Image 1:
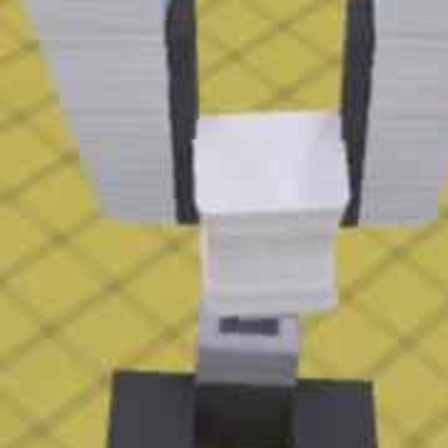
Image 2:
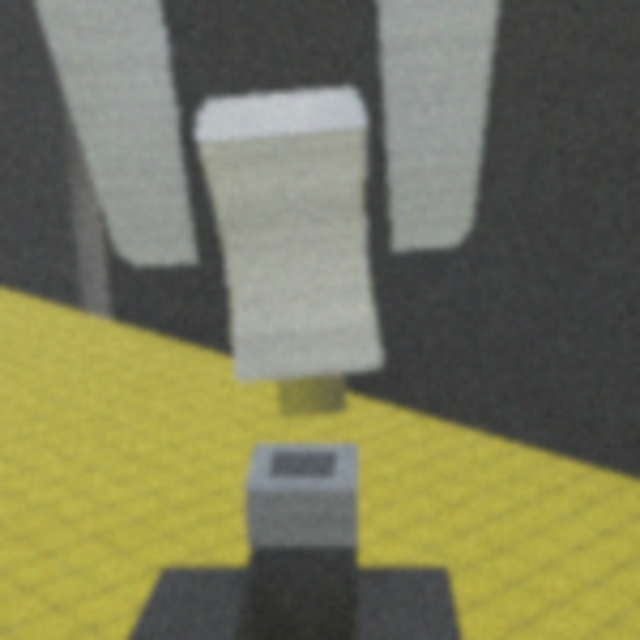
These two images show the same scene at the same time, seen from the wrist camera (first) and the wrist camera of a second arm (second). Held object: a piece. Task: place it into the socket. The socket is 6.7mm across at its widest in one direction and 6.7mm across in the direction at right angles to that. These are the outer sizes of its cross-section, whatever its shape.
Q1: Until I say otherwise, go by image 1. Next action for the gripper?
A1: Swing the piece's rear end 3 deg right and 12 deg away from the camera, pivoting on its tip. Roll it 4 deg clockwise, as seen from its rear end. Move the piece 1.7 mm left and 4.0 mm away from the camera. Then push it straight in.
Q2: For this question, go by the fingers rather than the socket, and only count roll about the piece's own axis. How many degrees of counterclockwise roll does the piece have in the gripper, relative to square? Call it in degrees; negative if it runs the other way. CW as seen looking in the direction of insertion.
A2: 4
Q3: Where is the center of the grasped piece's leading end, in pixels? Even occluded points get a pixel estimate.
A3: (267, 292)
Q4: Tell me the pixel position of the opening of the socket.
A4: (250, 308)
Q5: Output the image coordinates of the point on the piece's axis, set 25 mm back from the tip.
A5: (270, 177)
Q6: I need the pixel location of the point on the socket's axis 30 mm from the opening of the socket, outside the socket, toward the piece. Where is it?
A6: (270, 127)
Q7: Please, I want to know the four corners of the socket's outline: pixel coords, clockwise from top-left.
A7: (221, 283), (280, 286), (280, 334), (219, 331)
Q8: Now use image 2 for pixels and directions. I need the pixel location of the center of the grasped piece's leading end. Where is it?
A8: (312, 398)
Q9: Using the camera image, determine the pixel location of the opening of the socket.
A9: (303, 463)
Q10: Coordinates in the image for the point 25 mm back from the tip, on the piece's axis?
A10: (284, 149)
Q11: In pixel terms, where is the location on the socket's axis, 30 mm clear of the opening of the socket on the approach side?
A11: (294, 169)
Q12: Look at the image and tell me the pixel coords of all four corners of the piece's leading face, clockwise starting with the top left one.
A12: (279, 384), (343, 378), (347, 412), (280, 419)
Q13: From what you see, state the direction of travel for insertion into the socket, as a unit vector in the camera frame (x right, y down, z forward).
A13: [0.00, 0.91, 0.41]
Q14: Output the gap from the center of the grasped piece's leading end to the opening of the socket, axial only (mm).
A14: 8.8 mm
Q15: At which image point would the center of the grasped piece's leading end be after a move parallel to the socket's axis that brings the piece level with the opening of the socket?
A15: (315, 480)
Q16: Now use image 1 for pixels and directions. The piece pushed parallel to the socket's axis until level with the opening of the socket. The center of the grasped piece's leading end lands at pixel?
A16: (262, 339)
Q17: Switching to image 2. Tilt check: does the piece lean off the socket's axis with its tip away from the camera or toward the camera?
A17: Away
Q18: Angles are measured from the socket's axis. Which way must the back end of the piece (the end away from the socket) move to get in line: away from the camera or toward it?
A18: Away from the camera
